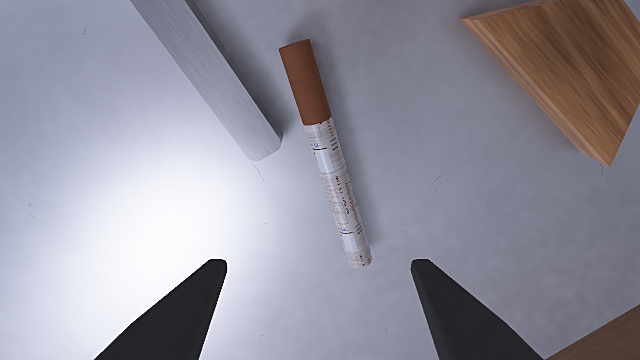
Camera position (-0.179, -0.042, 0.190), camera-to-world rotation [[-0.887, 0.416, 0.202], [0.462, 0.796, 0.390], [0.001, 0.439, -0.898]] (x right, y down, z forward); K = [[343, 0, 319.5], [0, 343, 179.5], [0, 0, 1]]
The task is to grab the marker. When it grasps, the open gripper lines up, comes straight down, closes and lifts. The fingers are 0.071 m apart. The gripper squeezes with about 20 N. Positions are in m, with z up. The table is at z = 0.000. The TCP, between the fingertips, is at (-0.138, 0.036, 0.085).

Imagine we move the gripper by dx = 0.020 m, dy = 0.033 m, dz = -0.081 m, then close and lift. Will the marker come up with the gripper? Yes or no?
Yes

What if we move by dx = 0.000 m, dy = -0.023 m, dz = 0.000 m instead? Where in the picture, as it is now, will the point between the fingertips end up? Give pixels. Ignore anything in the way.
(288, 220)

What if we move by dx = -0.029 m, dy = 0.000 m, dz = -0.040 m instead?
(373, 187)
